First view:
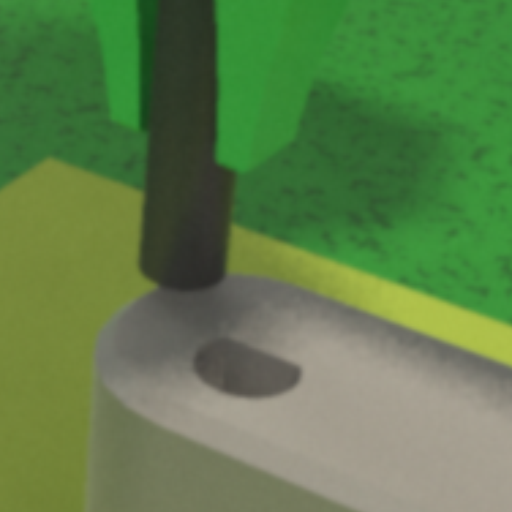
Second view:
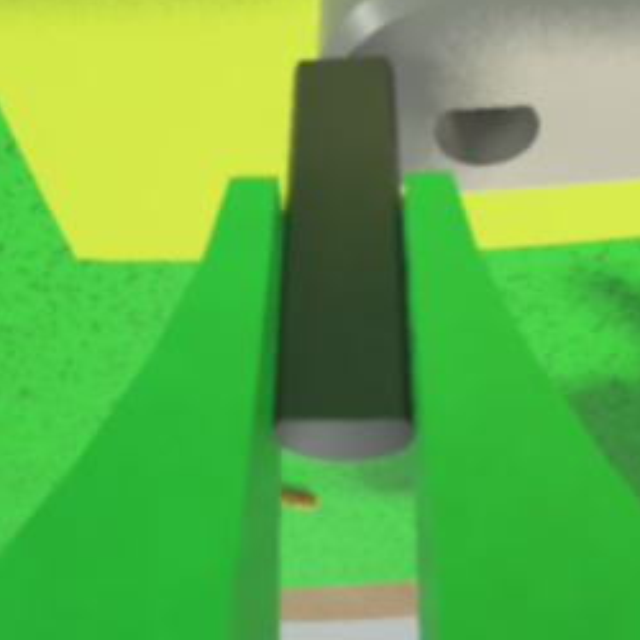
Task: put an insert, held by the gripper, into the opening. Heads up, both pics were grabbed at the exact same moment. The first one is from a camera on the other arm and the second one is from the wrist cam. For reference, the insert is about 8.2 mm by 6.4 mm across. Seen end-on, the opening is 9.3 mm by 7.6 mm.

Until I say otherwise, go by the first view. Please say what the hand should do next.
Turn the insert 3° counterclockwise, as seen from its rear end. Move the insert 6 mm right and 13 mm towards the camera. Then slide it straight in.
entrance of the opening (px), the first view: [247, 366]
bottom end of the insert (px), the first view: [182, 266]
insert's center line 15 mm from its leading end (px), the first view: [195, 122]
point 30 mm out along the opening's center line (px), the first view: [279, 51]
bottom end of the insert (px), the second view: [343, 79]
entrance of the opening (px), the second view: [487, 130]
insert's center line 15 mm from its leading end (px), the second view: [343, 233]
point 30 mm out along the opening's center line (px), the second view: [526, 458]
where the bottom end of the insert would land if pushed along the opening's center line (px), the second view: [343, 67]
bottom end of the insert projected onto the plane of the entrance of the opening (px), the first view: [181, 280]
